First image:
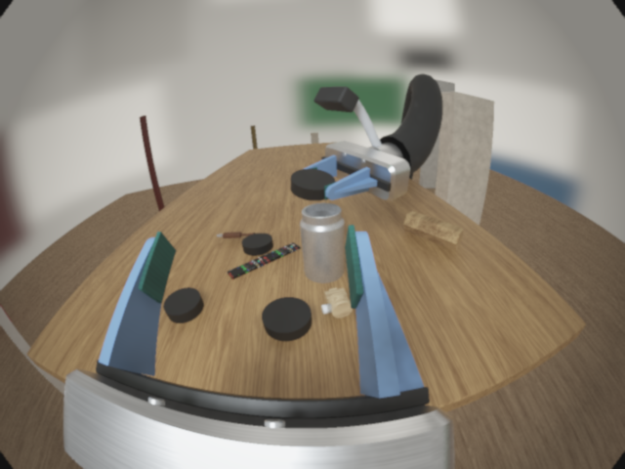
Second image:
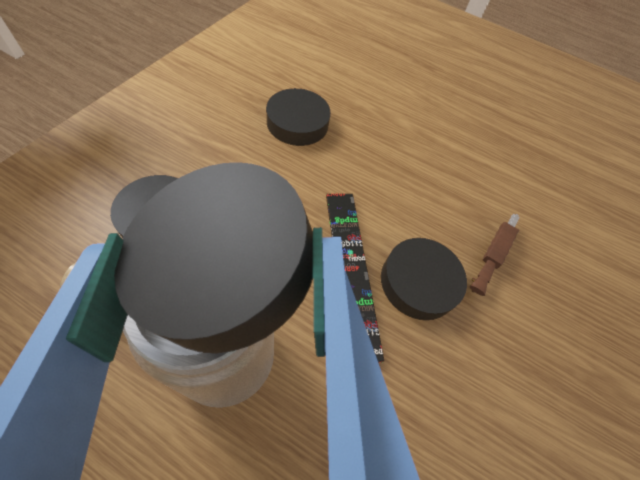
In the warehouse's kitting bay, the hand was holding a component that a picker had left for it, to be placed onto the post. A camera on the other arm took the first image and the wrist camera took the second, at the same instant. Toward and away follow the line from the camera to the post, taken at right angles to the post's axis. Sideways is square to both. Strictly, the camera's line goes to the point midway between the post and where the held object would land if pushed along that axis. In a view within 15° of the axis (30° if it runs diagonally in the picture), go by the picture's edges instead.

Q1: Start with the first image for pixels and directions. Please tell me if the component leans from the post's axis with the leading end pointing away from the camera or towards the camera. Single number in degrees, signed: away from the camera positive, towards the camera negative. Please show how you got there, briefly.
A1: If it were straight, the component would be seen about 74° from end-on
It's seen about 59° from end-on
Its upper end leans 74 - 59 = 15° towards the camera, so its leading end points away from the camera
So: 15
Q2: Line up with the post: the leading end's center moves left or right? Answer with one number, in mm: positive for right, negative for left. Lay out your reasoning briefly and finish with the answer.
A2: Leading end at x=312, y=189, post at x=321, y=209
Gap along the axis ≈ 22.2 mm
Pushed straight on, it lands at x=313, y=206
Its miss has a component of 8.1 px left
Scale that way ≈ 0.85 px/mm
Offset = 8.1 / 0.85 = 9.5 mm
So: 9.5
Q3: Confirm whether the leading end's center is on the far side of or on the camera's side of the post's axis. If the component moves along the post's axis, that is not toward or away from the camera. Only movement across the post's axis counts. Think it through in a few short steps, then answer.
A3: The first image: leading end at x=312, y=189, post at x=321, y=209
The second image: leading end at x=230, y=263, post at x=194, y=296
Let g be the gap along the axis, d the offset away from the first image's camera, and s the offset to the right in the first image
s ≈ -9.6 mm
In the first image it looks 24.4 mm out along the axis: 0.93 g + 0.37 d + 0.01 s = 24.4
In the second image it looks 3.7 mm out along the axis: 0.41 g - 0.85 d - 0.35 s = 3.7
Solving: g = 22.2 mm, d = 10.3 mm
So: Far side
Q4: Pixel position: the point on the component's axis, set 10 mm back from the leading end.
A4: x=312, y=181
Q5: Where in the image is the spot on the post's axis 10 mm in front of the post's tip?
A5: x=321, y=201
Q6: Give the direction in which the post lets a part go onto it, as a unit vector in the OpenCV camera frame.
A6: [0.06, 0.89, 0.46]
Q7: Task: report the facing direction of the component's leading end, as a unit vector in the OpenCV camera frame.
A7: [-0.09, 0.74, 0.66]
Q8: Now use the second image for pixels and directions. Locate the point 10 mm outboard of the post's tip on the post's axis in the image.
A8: x=188, y=285
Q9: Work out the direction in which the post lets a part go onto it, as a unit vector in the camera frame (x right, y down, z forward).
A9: [-0.11, 0.50, 0.86]
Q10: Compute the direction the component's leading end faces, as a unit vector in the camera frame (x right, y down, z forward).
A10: [0.18, 0.50, 0.85]
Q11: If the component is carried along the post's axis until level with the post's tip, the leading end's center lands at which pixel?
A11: x=237, y=291
